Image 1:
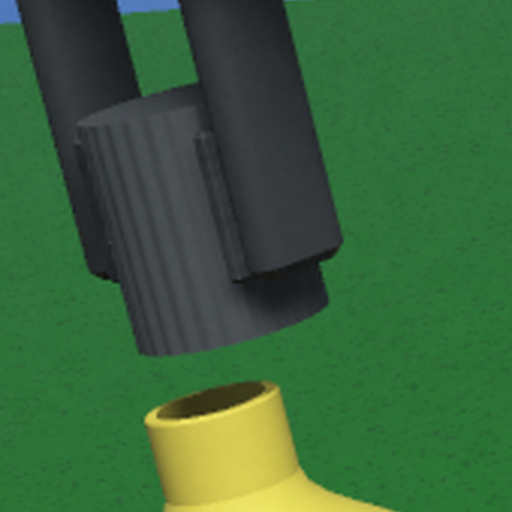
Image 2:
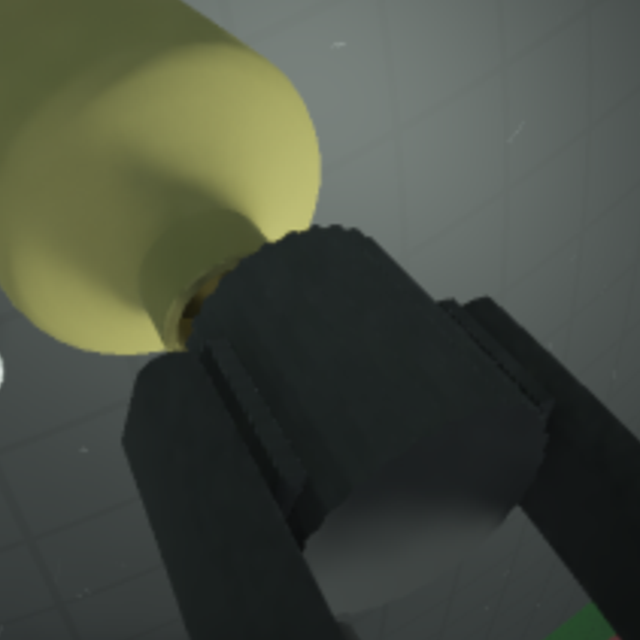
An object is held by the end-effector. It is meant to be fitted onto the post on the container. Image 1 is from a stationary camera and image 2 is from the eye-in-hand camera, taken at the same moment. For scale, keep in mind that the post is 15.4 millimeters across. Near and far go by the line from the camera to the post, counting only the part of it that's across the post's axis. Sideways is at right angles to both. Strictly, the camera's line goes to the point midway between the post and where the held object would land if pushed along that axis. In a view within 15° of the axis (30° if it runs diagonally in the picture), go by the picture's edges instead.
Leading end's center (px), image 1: [233, 326]
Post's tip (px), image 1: [210, 401]
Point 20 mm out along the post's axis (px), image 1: [165, 228]
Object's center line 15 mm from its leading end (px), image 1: [198, 195]
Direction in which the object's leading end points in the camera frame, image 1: [0.25, 0.94, 0.25]
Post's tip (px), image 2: [234, 317]
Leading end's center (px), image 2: [292, 325]
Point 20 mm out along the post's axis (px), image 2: [316, 448]
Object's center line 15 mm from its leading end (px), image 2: [364, 428]
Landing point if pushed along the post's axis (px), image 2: [261, 283]
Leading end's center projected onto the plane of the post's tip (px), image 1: [250, 390]

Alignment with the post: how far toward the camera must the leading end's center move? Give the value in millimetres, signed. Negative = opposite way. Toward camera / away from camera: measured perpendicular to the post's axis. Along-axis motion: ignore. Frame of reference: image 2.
-1.7

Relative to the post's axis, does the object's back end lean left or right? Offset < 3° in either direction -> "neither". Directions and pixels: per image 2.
neither

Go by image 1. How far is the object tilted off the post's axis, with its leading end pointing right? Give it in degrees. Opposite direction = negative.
0
